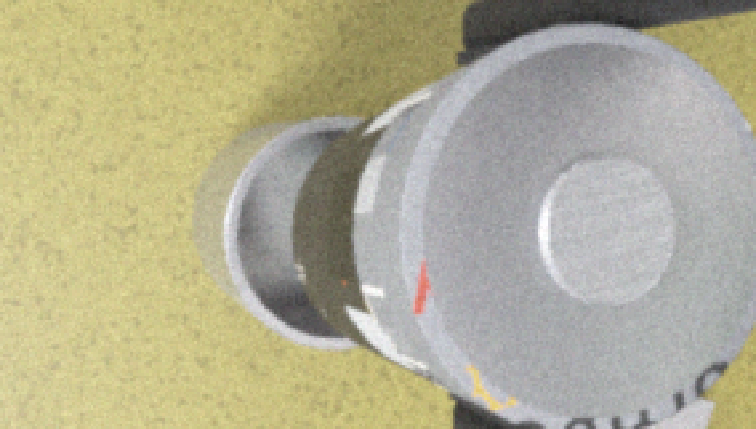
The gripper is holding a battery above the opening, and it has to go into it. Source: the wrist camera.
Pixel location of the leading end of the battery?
[413, 234]
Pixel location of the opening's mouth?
[341, 234]
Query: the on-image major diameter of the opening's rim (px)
211 px
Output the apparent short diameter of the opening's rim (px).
201 px
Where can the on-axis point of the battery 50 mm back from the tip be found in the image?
[552, 231]
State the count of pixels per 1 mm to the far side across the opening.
5.8
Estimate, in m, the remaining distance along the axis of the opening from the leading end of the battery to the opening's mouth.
0.036 m
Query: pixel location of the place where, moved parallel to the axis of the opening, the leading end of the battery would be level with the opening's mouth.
[341, 217]
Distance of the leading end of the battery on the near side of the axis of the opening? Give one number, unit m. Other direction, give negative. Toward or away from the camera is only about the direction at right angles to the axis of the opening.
0.001
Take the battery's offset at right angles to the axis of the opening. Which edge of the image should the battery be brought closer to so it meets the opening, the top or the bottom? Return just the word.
bottom
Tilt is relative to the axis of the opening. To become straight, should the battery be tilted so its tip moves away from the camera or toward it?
It should be tilted so its tip moves toward the camera.
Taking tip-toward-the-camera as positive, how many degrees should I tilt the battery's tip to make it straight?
6 degrees
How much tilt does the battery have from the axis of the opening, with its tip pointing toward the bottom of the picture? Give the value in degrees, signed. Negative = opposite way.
3
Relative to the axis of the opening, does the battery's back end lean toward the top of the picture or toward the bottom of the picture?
Up
